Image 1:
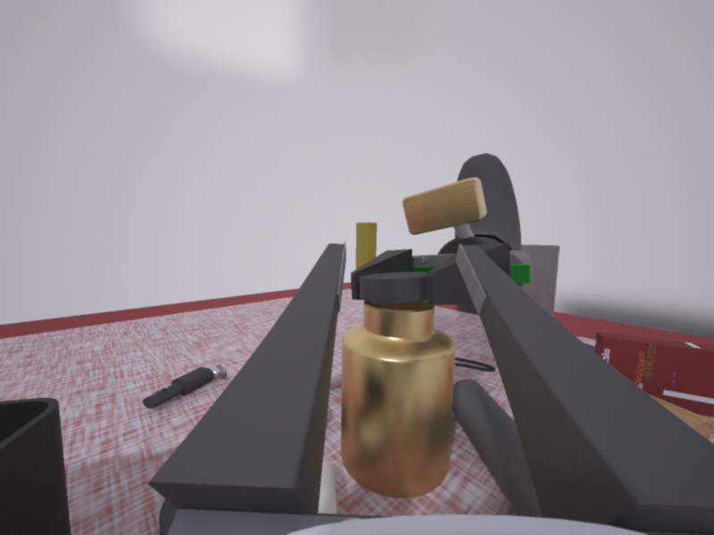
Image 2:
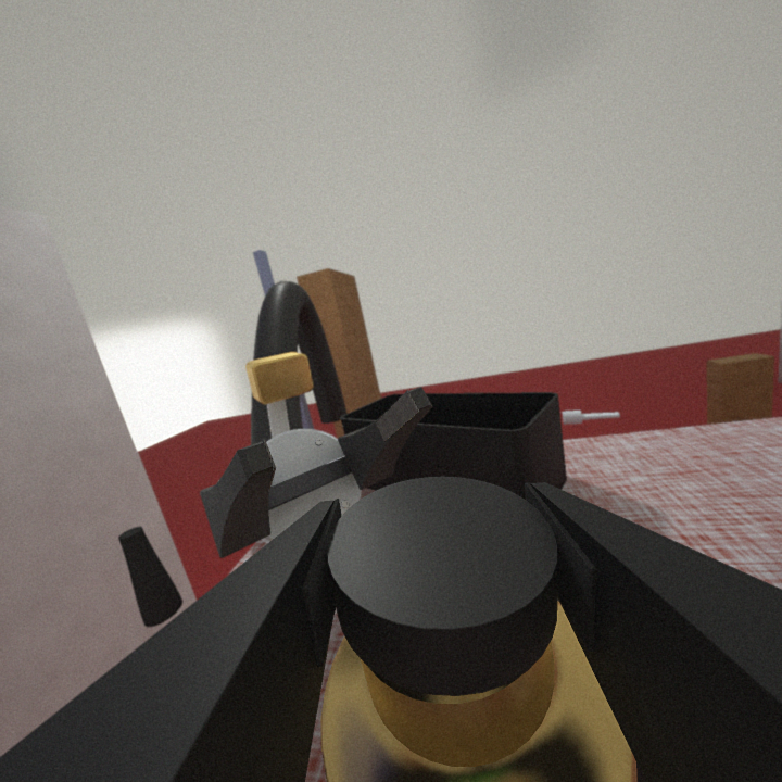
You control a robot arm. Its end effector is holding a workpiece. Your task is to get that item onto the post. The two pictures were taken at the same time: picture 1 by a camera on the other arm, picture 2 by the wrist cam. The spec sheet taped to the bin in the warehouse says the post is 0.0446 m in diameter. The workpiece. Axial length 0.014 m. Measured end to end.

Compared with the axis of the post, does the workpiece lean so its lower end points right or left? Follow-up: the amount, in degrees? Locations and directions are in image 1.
Right, 5°
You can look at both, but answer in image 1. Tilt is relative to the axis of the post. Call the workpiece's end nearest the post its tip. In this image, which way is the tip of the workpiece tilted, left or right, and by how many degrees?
Right, 5 degrees
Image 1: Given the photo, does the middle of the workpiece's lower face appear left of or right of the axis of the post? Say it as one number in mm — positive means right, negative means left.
0.0
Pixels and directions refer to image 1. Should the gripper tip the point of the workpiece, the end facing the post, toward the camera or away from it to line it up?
Away from it
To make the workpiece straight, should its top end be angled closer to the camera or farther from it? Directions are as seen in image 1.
It should be angled closer to the camera.
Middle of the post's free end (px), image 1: [398, 301]
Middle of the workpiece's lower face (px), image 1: [398, 296]
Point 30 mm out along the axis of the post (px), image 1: [400, 254]
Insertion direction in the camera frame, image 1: [-0.02, 0.99, 0.10]
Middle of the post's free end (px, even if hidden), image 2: [443, 592]
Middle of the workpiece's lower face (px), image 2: [440, 579]
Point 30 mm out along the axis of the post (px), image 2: [419, 478]
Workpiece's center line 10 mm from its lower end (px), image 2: [437, 542]
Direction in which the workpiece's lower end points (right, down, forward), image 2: [0.11, 0.97, 0.21]
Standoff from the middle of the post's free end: 3.7 mm
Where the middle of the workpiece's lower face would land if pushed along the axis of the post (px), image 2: [443, 592]
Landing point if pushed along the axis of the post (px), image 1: [398, 301]
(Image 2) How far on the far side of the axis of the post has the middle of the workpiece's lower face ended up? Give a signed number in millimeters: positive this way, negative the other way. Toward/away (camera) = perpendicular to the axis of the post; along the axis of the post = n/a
0.0
